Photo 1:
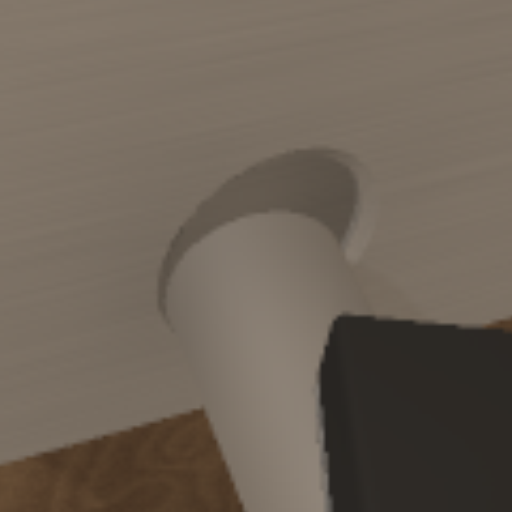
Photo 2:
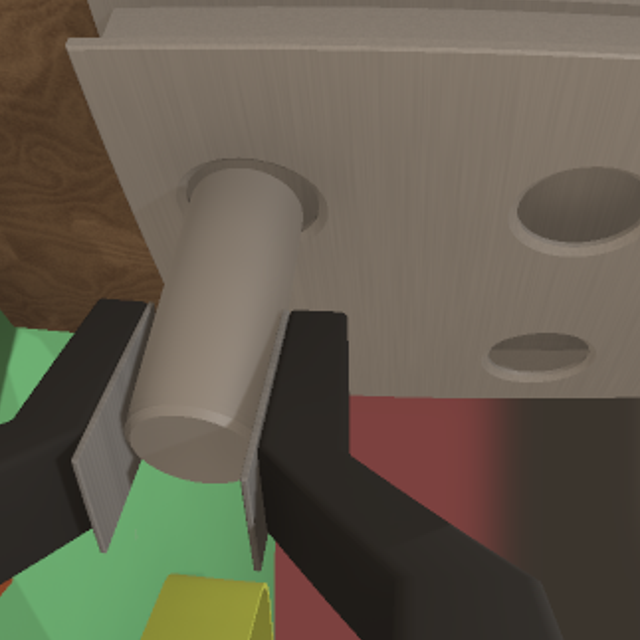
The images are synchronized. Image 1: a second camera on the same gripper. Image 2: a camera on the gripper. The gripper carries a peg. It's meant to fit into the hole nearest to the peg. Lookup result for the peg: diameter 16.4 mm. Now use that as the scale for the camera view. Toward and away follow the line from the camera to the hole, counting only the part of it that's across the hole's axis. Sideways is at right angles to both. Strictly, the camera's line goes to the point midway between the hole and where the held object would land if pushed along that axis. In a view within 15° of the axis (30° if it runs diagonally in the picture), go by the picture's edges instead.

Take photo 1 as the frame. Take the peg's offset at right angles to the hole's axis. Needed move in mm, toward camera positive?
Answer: -2.4 mm
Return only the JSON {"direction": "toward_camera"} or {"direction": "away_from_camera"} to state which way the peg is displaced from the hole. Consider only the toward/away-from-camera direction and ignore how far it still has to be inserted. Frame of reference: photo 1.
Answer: {"direction": "toward_camera"}
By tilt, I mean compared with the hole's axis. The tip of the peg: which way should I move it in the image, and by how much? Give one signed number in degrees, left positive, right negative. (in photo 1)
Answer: 9°
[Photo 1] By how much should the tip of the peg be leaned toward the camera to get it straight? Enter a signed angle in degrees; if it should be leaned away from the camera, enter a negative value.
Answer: 7°
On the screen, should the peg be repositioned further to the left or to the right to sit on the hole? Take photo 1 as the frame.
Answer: It should be repositioned further to the right.
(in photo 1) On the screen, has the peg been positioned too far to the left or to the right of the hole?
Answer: It has been positioned too far to the left.
